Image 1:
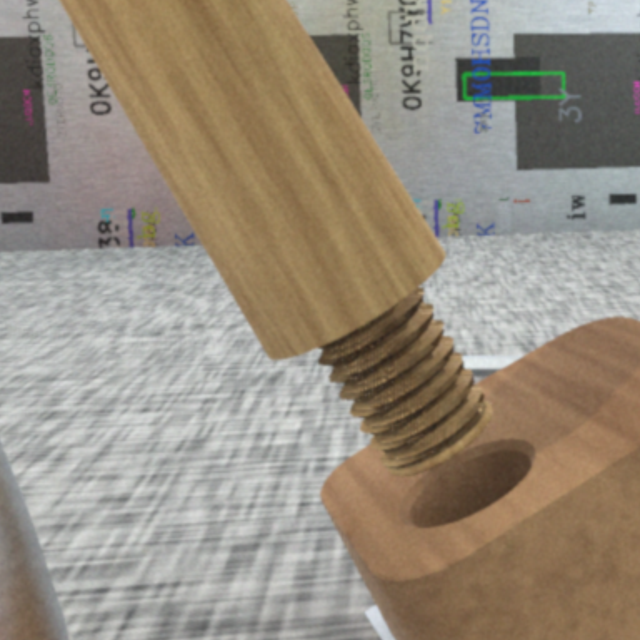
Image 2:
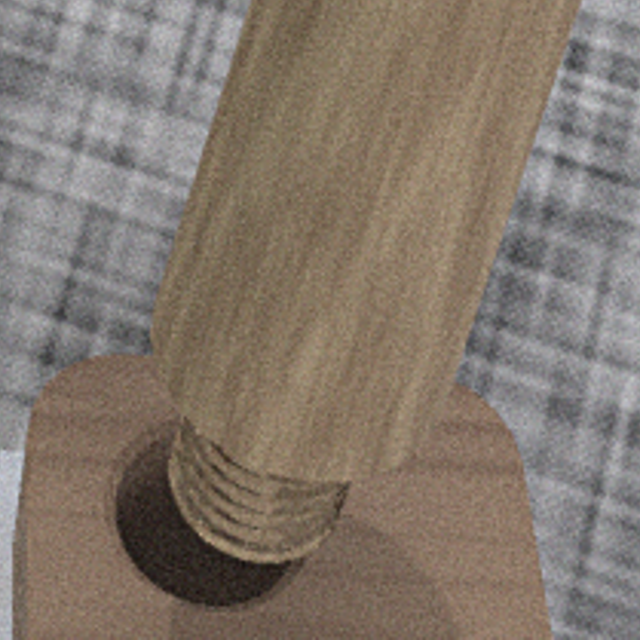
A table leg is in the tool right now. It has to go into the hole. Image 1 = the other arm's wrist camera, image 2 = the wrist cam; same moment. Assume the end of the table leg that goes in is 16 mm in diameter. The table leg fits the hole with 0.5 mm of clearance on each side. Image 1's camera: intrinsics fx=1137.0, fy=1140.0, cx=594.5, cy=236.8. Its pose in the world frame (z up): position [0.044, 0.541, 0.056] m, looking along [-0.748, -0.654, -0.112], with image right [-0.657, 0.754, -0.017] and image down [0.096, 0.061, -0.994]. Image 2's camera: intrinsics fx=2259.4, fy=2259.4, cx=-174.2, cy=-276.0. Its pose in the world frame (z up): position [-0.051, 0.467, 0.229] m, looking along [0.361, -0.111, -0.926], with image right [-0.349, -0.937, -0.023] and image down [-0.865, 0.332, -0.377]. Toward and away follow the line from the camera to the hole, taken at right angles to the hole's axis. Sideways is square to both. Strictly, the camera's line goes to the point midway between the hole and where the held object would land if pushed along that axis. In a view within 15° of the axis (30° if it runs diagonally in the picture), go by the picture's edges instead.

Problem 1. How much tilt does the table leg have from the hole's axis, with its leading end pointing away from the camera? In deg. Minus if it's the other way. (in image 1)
-2.2
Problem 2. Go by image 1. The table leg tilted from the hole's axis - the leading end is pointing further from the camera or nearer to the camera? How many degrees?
2.2° nearer
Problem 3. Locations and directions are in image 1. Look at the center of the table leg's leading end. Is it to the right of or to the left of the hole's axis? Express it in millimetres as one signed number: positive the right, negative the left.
-1
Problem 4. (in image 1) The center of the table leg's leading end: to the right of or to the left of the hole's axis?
Left
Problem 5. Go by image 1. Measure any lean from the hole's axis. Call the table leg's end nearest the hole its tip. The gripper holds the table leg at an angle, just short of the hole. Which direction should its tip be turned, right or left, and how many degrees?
Left, 5.1 degrees
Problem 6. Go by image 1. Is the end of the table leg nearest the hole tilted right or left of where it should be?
right
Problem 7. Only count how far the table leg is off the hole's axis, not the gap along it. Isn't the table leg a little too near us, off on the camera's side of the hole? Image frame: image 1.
No
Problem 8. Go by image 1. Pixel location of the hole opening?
[467, 481]
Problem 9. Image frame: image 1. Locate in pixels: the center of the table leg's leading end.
[441, 440]
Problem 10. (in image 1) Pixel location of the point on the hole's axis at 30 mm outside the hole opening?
[367, 274]
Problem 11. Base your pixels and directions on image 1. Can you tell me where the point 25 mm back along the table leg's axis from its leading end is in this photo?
[342, 277]
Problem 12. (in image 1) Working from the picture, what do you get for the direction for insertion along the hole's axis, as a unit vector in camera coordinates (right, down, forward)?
[0.37, 0.89, 0.27]
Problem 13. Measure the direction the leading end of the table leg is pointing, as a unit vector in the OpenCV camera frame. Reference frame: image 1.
[0.46, 0.85, 0.25]
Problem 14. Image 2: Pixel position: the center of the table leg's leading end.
[253, 486]
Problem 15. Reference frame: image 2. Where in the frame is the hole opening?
[207, 511]
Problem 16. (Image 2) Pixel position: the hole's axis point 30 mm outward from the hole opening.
[250, 342]
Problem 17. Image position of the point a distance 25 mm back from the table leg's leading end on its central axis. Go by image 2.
[306, 322]
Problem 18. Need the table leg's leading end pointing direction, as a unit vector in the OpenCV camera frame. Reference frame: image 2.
[-0.06, 0.76, 0.64]
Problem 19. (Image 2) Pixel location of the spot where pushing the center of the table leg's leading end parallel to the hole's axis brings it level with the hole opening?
[245, 512]
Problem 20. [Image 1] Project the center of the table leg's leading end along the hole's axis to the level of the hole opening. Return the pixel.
[457, 474]
